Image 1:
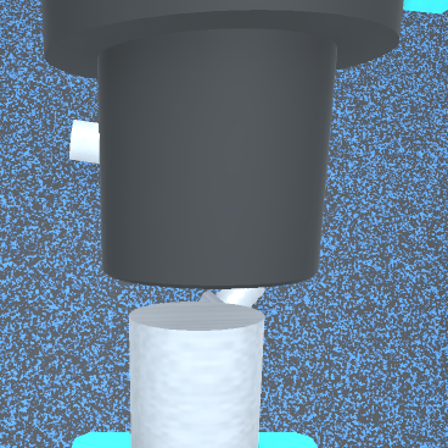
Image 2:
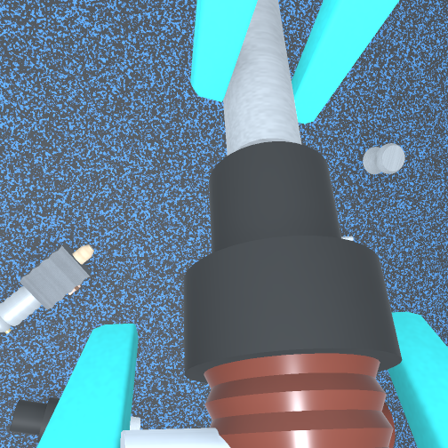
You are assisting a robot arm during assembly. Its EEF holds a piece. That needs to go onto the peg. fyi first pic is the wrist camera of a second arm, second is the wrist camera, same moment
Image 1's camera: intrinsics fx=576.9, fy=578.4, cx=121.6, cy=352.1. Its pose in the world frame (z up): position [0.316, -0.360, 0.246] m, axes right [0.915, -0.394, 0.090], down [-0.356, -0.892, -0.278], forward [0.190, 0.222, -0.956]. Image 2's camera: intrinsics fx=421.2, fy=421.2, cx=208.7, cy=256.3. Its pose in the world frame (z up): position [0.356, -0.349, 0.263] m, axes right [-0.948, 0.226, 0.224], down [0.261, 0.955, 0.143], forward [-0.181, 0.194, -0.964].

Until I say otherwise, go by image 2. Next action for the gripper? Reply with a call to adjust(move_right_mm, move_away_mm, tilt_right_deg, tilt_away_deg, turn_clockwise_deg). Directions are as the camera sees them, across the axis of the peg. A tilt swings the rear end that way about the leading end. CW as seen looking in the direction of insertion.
adjust(0.0, 1.5, 0, 1, 0)
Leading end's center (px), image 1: x=207, y=270
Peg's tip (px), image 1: x=195, y=314
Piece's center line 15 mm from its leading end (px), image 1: x=213, y=71
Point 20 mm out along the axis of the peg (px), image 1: x=199, y=60
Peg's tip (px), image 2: x=265, y=162
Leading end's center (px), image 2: x=267, y=179
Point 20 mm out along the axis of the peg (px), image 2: x=279, y=284
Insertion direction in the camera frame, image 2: [-0.04, -0.91, 0.40]
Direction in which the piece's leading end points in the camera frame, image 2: [-0.04, -0.91, 0.41]
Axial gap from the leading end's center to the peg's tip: 3.9 mm
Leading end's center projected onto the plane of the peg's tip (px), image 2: x=265, y=157
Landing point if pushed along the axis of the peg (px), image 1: x=206, y=317
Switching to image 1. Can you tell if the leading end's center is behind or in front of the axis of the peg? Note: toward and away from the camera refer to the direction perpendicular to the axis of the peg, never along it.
In front
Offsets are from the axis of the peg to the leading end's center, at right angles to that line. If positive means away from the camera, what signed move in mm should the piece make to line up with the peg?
+1.1 mm
